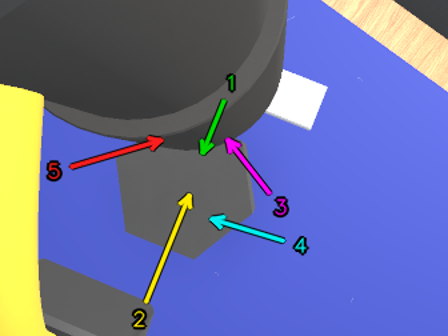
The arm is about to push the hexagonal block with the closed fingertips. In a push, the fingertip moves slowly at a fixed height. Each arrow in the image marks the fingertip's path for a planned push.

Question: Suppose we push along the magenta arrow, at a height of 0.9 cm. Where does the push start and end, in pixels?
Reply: From [269, 193] to [227, 140]

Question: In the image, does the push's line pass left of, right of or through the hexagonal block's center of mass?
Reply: Right of it

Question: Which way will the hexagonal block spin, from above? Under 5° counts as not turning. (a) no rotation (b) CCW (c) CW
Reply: b
